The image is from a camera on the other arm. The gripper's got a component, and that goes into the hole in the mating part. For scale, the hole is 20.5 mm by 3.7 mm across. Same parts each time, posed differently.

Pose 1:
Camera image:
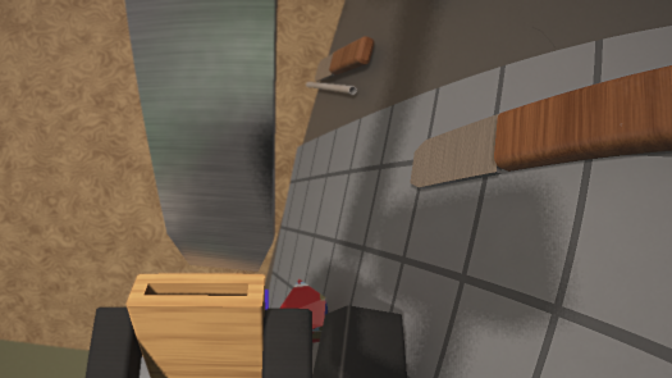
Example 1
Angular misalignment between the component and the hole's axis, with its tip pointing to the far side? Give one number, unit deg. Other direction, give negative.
8
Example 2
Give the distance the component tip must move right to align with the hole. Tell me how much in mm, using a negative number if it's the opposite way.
-5.9

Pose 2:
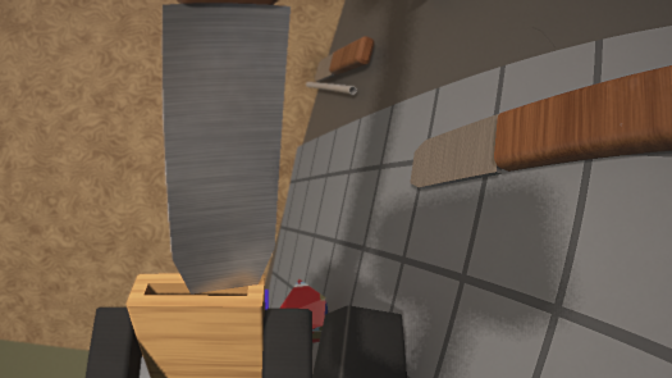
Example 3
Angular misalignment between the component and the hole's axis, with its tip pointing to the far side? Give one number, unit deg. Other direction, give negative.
-6
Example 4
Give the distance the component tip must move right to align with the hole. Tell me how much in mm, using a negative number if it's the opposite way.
-5.5

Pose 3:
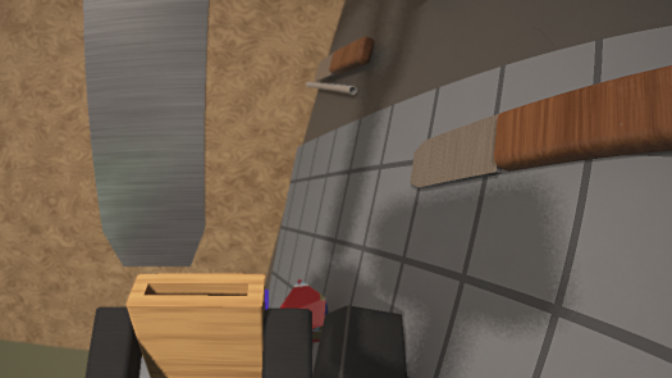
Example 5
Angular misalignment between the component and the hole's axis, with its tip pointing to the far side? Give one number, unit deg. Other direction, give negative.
-4
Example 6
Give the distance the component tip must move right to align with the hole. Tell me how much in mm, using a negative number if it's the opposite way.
6.4

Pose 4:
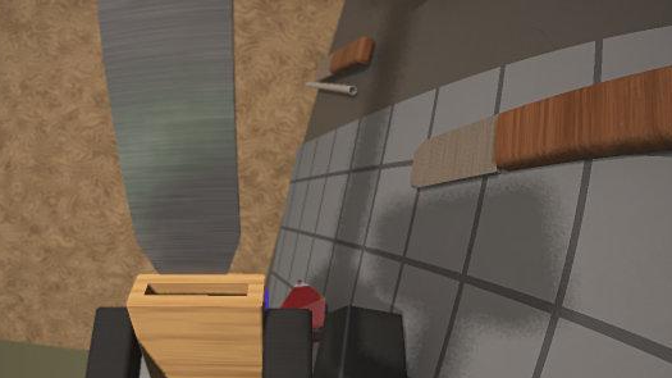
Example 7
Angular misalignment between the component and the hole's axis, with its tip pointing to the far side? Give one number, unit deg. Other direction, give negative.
0
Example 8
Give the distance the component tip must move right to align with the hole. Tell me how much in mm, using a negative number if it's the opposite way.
0.0

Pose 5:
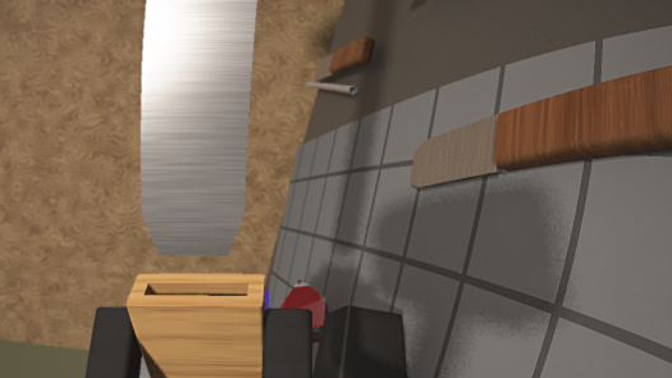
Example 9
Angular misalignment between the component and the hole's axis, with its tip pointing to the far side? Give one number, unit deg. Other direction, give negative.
-18
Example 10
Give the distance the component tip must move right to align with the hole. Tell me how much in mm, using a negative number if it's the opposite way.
-0.6

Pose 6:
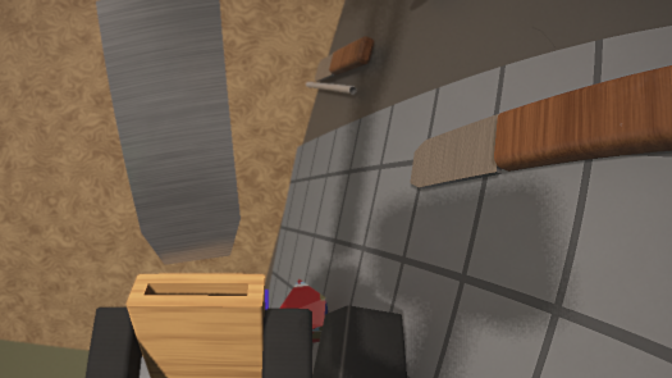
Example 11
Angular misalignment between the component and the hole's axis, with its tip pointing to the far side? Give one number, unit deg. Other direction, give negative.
-5
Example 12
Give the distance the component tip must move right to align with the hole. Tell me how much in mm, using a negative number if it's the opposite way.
-1.2
